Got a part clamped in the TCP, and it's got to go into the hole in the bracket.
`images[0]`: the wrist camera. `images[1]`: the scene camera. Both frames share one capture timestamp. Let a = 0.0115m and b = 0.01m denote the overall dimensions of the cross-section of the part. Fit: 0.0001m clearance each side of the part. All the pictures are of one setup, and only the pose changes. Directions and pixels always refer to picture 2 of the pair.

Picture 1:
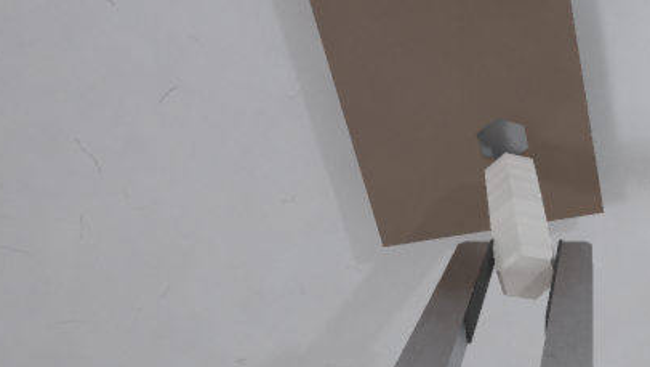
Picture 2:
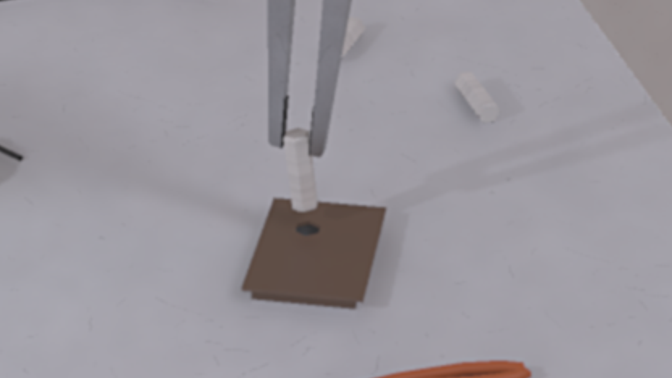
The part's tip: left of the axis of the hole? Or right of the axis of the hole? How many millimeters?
1 mm left
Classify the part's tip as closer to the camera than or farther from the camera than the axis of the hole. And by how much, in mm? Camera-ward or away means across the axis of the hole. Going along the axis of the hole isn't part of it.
4 mm farther
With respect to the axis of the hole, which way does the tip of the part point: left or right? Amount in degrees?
5 deg right
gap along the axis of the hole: 9 mm

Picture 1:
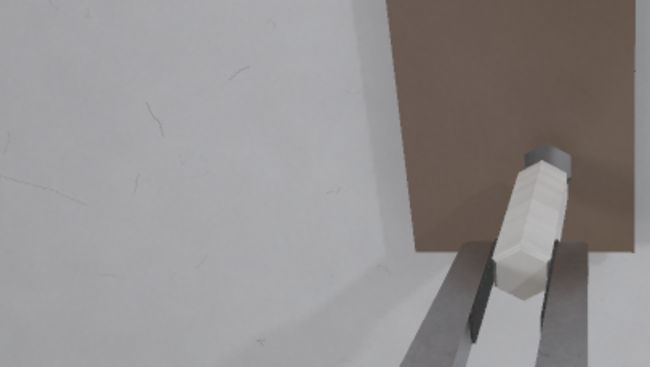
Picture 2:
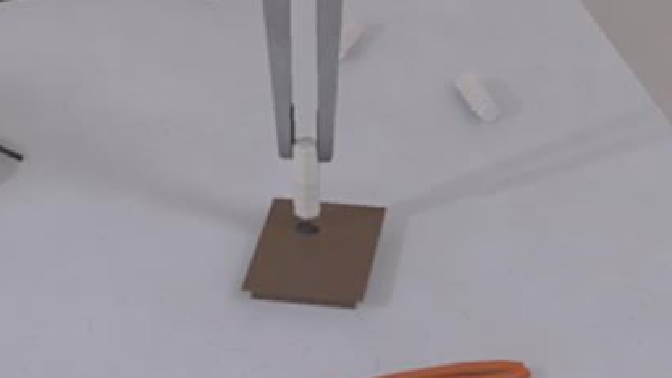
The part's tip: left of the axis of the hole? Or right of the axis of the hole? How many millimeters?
0 mm
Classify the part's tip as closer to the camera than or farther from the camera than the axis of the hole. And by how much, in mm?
0 mm
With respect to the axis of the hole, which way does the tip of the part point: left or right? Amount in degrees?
0 deg
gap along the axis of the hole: 8 mm

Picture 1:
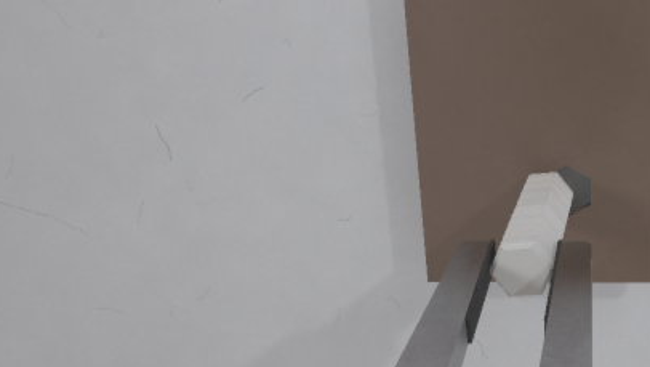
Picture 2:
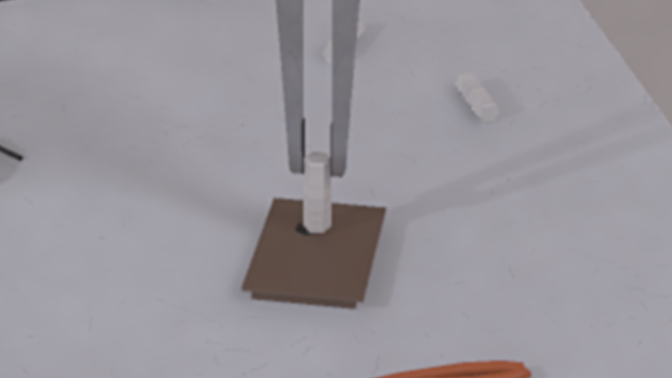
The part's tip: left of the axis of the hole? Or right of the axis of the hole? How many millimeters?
4 mm right
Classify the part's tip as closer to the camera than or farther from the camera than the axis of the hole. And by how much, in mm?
1 mm closer
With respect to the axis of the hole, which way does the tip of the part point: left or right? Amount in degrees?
1 deg left
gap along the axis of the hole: 1 mm

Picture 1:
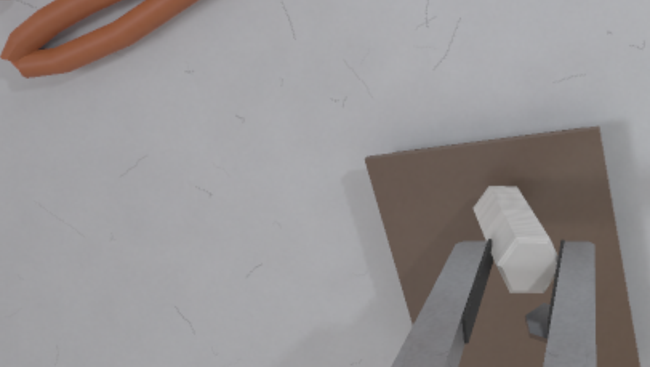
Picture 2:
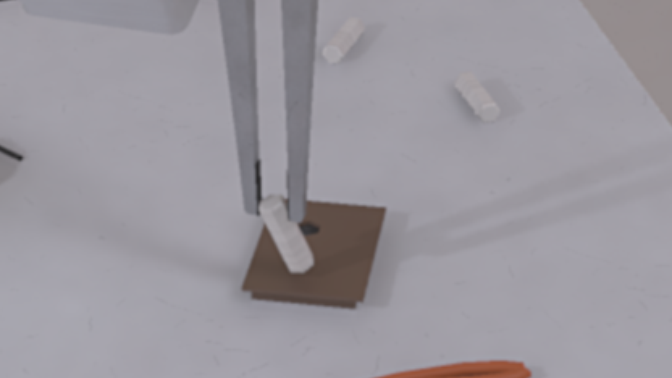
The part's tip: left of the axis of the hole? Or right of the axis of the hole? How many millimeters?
3 mm left
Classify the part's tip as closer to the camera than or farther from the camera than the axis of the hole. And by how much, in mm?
33 mm closer
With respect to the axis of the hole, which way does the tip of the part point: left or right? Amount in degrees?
20 deg right
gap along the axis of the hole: 5 mm
